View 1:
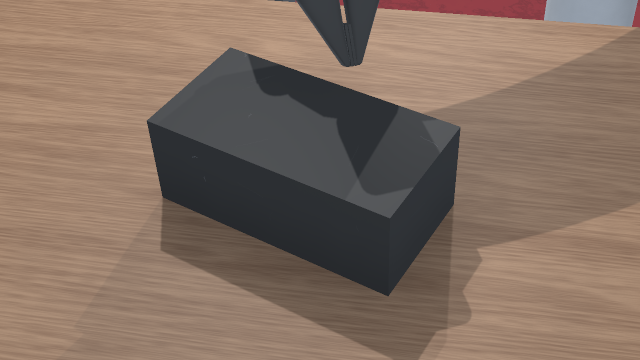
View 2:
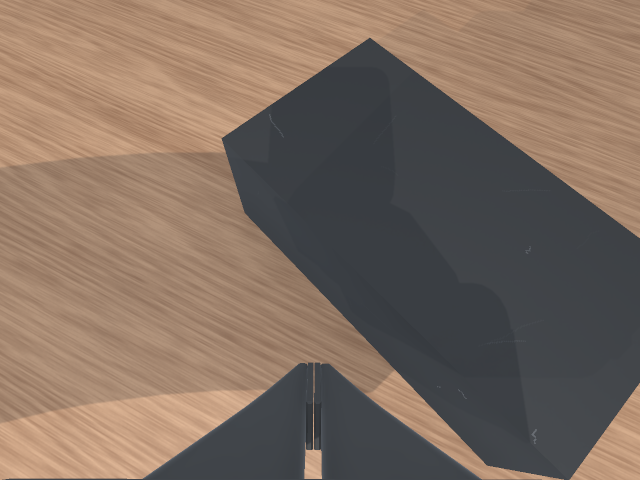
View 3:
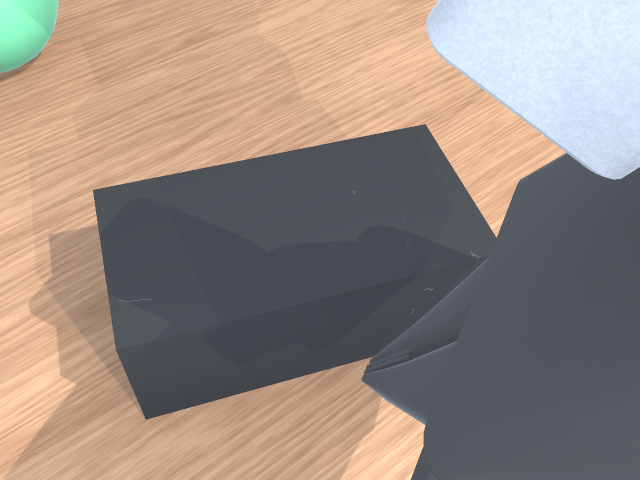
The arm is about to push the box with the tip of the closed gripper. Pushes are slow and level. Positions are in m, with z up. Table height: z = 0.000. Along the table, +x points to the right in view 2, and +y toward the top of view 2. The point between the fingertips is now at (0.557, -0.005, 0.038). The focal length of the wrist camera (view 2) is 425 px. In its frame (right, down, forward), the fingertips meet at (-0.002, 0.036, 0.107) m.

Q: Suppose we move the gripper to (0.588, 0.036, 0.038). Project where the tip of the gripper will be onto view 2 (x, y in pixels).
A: (419, 237)

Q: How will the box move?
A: It slides along with almost no turn.

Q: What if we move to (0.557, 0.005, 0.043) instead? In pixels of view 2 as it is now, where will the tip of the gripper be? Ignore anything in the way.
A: (314, 340)

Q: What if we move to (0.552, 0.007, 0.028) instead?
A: (294, 343)

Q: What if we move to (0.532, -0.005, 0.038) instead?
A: (212, 382)

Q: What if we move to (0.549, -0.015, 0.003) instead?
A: (287, 430)

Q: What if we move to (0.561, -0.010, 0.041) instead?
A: (330, 406)
